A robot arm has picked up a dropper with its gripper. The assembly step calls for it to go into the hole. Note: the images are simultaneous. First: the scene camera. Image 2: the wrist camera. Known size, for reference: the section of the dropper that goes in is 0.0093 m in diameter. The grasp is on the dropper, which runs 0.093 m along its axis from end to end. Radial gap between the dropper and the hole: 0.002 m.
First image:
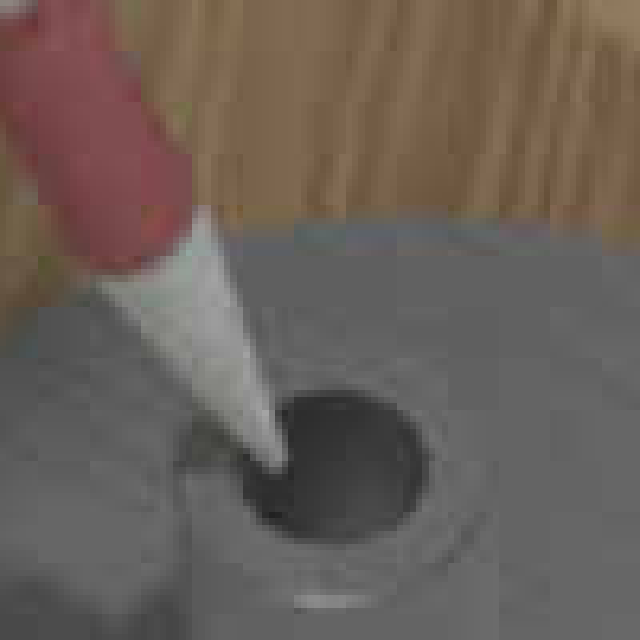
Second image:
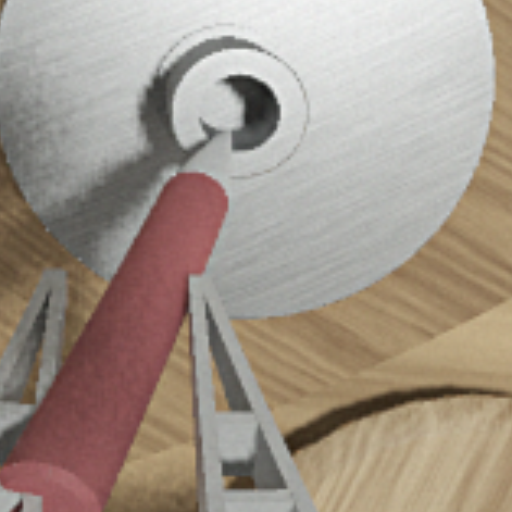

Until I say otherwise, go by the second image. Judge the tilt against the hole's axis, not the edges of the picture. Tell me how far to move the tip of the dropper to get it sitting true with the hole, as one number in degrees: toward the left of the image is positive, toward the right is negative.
14°

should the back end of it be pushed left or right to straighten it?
right

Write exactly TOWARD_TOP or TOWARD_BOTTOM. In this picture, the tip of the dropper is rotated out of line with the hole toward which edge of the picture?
TOWARD_TOP

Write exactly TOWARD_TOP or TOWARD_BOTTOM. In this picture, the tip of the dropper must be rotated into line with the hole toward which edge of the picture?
TOWARD_BOTTOM

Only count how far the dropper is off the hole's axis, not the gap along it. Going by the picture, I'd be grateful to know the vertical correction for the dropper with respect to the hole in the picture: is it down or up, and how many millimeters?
Up, 3.3 mm

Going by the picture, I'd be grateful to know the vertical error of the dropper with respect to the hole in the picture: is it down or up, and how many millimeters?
Down, 3.3 mm
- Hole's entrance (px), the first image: (333,467)
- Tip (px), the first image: (275,459)
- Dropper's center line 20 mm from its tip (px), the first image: (166,272)
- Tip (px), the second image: (226,133)
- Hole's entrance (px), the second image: (239,113)
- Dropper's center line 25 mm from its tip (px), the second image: (195,198)
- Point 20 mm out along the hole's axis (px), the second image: (252,131)
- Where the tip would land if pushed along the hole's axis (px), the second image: (225,133)
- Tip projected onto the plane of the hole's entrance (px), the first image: (275,463)

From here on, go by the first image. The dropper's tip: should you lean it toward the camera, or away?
away

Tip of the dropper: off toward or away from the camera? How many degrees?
Toward, 7°

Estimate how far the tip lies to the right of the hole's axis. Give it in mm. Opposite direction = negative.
-4.0
